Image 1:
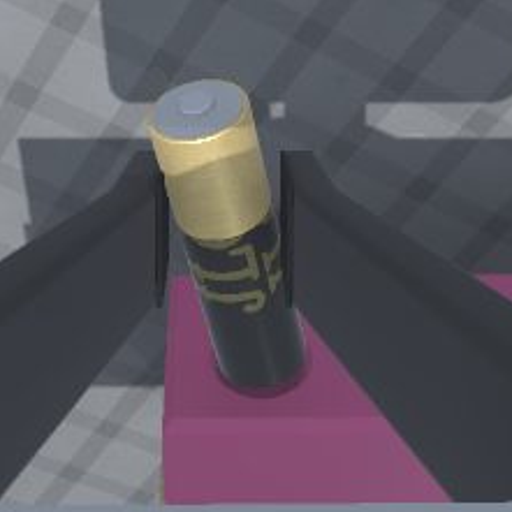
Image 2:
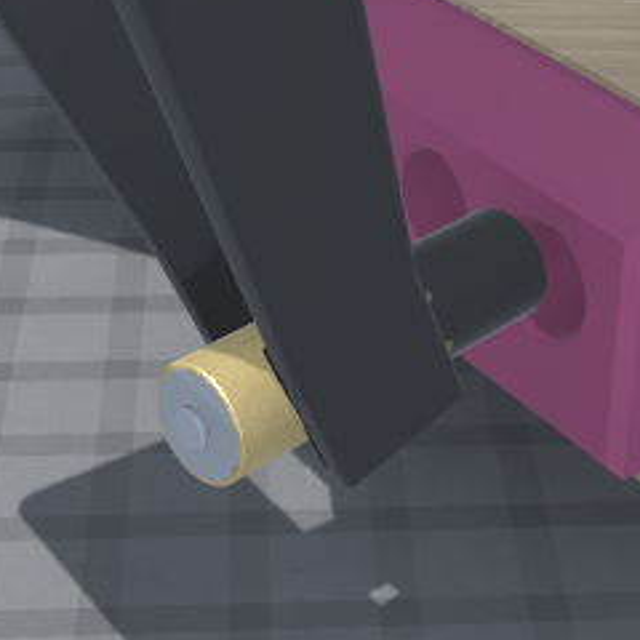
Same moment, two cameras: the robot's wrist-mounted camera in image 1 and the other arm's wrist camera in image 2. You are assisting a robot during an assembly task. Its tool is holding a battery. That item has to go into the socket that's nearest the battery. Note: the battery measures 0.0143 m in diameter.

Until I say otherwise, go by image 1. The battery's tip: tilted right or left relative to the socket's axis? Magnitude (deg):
Right, 11°
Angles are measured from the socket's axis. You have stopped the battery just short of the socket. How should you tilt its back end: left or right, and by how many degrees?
Right, 11°
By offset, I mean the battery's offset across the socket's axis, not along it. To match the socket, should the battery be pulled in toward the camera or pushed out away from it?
Pushed out
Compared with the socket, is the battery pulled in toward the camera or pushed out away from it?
Pulled in
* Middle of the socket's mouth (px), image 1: [261, 358]
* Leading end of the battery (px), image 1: [262, 354]
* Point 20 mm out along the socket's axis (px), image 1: [263, 271]
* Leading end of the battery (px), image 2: [504, 261]
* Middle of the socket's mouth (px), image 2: [541, 281]
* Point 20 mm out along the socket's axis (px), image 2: [412, 327]
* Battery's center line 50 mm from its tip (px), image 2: [196, 425]
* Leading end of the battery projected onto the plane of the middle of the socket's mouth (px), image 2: [544, 247]
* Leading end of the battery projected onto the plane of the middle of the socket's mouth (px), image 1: [261, 381]
